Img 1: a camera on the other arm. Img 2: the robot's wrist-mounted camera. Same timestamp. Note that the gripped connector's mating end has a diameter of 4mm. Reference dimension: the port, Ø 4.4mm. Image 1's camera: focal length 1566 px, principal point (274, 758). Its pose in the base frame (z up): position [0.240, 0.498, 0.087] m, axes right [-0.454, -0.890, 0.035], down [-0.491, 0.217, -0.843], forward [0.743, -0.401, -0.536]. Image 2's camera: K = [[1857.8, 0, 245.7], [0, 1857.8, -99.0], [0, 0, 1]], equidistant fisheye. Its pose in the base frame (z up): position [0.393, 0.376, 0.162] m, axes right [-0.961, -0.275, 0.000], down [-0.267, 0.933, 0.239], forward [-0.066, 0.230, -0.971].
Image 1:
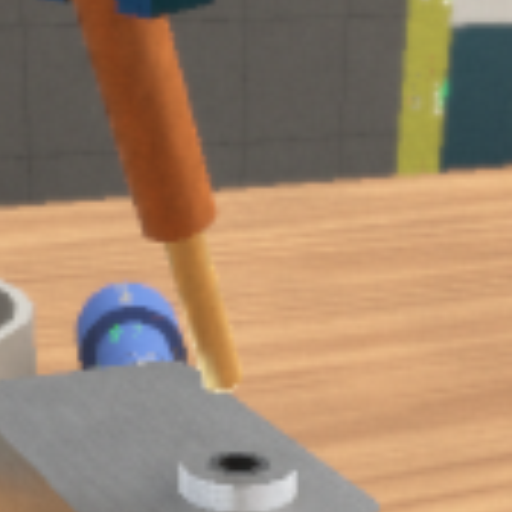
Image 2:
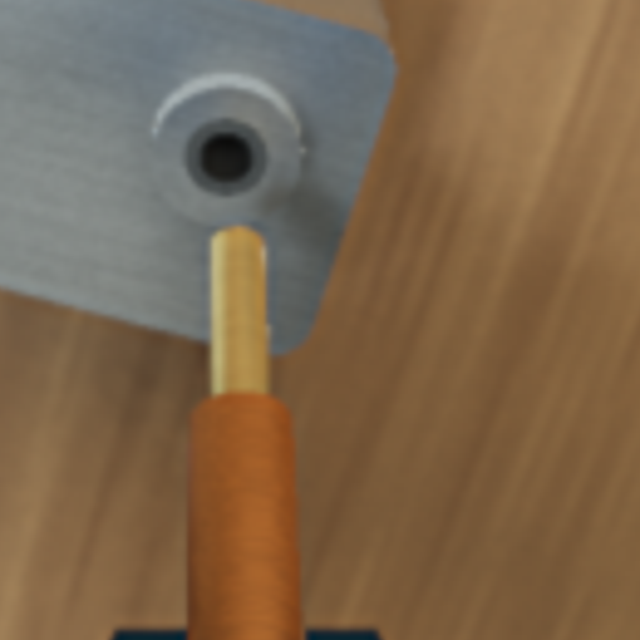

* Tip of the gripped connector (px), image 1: (224, 384)
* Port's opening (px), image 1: (238, 463)
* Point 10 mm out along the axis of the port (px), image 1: (240, 370)
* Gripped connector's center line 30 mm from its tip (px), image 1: (143, 95)
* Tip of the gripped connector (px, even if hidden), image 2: (237, 240)
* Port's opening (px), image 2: (226, 157)
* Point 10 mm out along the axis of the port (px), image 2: (224, 207)
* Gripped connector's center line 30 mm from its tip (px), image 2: (243, 566)
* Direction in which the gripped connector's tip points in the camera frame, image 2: [-0.02, -0.56, 0.83]
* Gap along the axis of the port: 9.4 mm
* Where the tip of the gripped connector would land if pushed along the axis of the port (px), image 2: (238, 192)
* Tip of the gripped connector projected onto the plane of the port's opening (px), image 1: (223, 473)
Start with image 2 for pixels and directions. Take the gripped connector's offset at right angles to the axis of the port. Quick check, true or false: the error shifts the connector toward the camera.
False
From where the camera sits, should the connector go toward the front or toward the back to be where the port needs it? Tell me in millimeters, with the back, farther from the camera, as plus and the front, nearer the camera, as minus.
-3.0 mm
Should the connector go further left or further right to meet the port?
left
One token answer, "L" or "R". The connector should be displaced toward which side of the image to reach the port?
L
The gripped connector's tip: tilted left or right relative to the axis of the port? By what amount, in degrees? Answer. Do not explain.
Left, 1°
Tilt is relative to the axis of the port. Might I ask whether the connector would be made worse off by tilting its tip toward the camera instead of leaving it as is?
Yes
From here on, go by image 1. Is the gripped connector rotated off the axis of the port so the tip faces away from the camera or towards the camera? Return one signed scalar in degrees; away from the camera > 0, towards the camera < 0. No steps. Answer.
15
